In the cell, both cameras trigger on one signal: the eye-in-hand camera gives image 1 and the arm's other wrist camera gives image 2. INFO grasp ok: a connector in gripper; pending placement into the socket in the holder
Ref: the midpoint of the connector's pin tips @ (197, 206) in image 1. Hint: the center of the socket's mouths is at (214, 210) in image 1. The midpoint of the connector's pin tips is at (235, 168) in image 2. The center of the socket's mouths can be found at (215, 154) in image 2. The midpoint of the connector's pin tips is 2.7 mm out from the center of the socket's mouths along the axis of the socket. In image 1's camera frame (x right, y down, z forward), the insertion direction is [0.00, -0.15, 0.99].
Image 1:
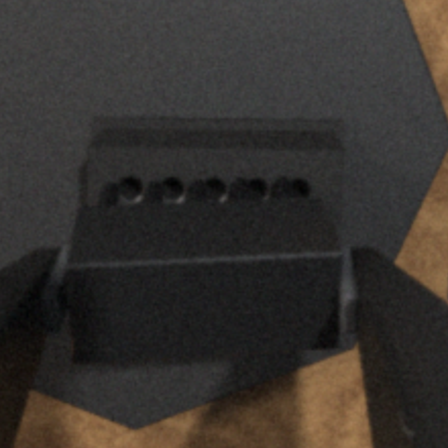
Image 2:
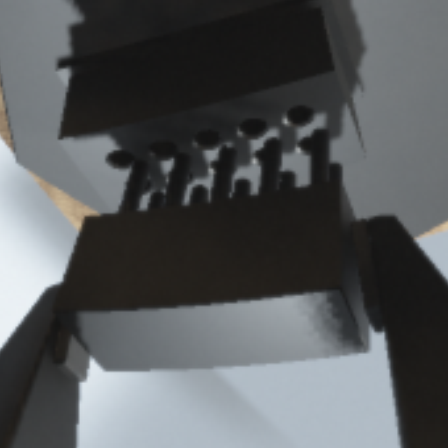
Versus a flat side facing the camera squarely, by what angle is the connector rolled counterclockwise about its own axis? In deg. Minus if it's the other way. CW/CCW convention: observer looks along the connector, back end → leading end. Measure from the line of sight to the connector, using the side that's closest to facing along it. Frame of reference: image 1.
-4

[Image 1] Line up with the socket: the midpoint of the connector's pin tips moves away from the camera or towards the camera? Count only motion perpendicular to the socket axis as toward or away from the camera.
Away

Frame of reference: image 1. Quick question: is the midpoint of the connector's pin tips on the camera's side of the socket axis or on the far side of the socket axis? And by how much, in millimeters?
Camera's side, 1 mm

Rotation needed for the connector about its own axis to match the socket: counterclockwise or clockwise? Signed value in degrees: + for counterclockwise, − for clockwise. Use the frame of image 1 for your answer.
-1

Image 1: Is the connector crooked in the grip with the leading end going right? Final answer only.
No

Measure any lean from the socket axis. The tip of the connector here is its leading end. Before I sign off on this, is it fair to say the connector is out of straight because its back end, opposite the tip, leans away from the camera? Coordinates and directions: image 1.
Yes

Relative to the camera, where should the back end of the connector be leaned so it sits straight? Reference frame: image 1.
Toward the camera

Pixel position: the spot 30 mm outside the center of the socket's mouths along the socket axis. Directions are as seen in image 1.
(205, 270)

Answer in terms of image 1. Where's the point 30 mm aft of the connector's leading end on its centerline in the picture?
(205, 292)

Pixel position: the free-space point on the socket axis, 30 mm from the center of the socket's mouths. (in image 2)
(220, 306)

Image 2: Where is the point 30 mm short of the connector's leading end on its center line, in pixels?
(212, 312)

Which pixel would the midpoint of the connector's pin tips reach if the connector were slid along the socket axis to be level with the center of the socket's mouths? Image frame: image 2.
(235, 156)

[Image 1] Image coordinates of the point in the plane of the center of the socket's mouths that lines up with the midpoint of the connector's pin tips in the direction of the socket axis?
(198, 201)
